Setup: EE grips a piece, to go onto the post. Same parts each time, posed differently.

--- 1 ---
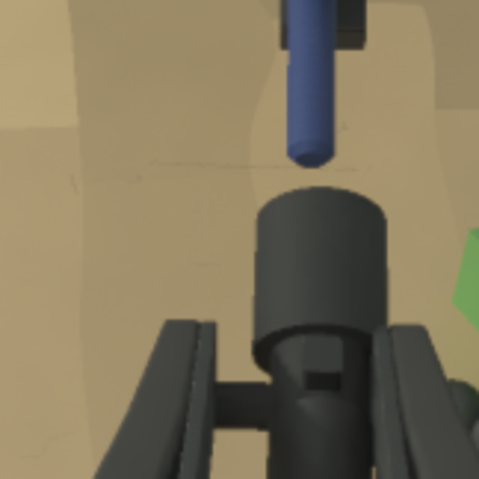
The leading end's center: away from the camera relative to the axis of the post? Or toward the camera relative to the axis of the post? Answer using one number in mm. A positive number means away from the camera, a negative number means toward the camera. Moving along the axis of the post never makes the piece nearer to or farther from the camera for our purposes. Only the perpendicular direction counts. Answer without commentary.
0.9

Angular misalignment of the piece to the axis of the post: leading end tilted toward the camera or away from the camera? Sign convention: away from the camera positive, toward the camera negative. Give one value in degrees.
3.1

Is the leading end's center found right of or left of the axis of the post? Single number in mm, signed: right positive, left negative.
1.3
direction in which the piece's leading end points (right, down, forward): [0.06, -0.82, 0.57]
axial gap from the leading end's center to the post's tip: 8.4 mm

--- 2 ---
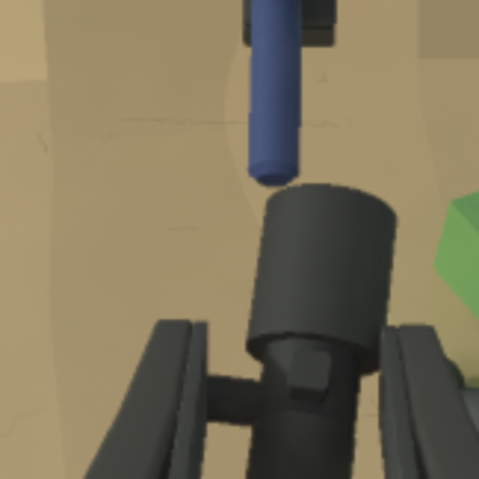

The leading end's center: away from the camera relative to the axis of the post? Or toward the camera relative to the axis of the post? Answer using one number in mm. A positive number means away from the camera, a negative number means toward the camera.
6.5

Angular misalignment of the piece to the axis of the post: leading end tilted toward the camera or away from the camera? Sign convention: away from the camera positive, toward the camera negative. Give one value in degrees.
-0.3

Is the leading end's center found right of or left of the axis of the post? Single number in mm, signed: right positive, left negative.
7.1
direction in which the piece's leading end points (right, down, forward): [0.16, -0.89, 0.43]
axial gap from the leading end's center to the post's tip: 1.0 mm

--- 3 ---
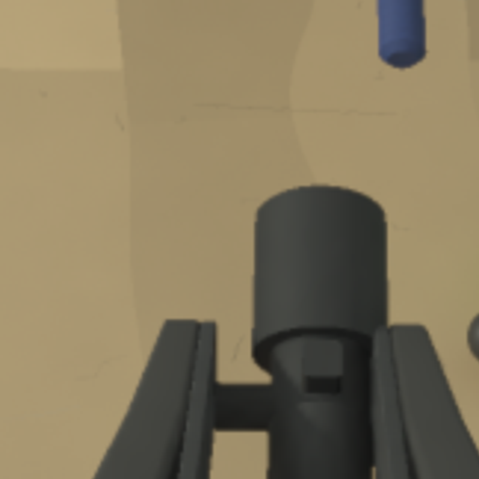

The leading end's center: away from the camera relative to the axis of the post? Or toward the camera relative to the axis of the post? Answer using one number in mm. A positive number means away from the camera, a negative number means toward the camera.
-1.8

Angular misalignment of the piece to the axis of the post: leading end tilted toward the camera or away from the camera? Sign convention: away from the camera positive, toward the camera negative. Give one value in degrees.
0.0

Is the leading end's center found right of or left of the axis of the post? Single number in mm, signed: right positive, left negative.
-10.9
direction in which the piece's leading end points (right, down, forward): [0.06, -0.84, 0.54]
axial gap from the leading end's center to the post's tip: 25.4 mm

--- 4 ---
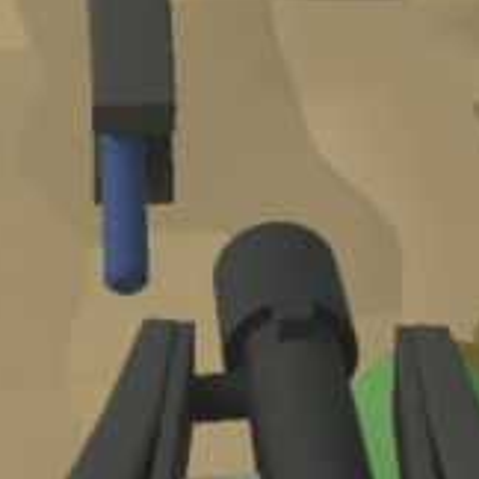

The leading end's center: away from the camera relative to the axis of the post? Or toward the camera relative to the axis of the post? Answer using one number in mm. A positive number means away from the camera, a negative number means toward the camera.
-7.0

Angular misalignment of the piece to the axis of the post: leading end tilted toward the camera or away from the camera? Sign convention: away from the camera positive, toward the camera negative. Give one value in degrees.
18.1

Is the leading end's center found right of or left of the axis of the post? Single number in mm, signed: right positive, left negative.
19.9
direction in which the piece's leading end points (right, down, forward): [-0.04, -0.44, 0.89]
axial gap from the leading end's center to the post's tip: 5.9 mm

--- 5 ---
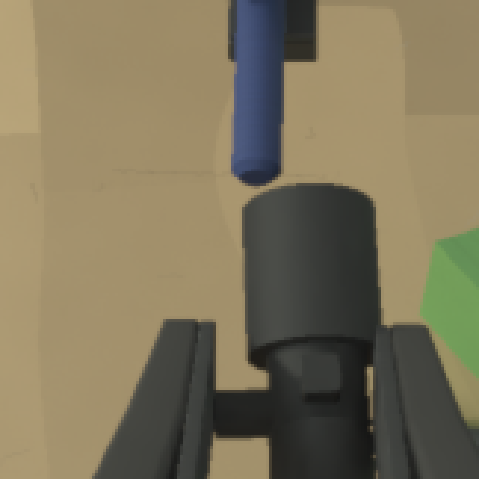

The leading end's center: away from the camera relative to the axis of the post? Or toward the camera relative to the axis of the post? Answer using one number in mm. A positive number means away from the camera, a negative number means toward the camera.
2.1

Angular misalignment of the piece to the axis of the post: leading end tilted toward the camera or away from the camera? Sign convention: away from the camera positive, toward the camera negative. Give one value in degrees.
-7.0

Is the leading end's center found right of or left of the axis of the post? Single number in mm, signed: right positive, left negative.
6.5
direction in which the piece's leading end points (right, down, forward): [-0.01, -0.91, 0.42]
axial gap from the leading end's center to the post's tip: 2.8 mm

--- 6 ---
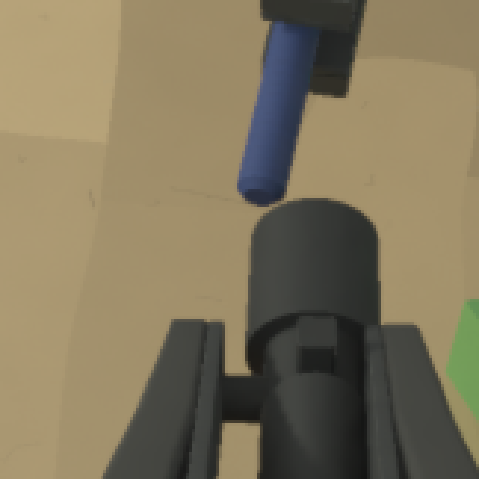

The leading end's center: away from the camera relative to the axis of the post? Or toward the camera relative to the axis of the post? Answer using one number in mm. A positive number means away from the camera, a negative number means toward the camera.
3.8

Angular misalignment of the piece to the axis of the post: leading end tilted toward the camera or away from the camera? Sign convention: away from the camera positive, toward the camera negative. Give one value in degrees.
14.4

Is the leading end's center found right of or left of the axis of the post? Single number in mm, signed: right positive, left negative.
8.1
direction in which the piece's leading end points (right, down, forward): [0.08, -0.67, 0.73]
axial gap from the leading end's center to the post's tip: 2.3 mm

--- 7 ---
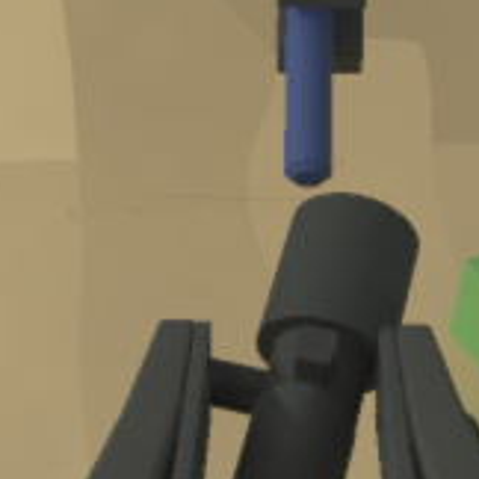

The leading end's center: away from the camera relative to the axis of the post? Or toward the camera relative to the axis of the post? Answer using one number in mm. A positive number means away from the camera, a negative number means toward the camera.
-0.3

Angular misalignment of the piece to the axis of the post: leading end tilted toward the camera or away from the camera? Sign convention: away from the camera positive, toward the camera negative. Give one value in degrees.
6.5

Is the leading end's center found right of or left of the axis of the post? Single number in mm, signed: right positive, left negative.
6.0
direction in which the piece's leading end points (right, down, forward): [0.28, -0.74, 0.61]
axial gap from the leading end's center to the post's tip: 8.2 mm

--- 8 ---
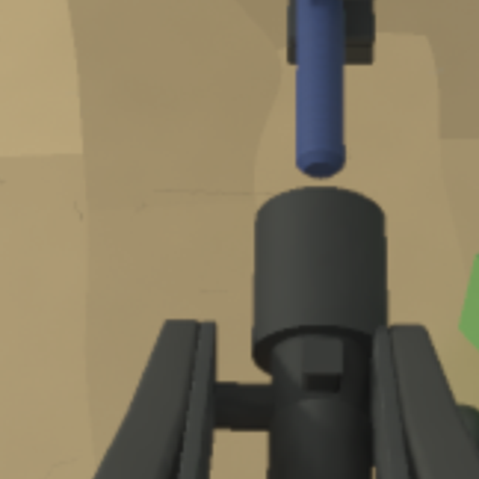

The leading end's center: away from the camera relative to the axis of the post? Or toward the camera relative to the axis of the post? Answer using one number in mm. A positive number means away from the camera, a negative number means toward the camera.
0.0

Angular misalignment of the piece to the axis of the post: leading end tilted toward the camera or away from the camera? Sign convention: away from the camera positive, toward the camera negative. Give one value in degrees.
0.0

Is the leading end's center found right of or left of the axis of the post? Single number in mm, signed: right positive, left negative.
0.0
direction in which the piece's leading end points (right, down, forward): [0.06, -0.83, 0.56]
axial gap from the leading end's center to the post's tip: 7.3 mm
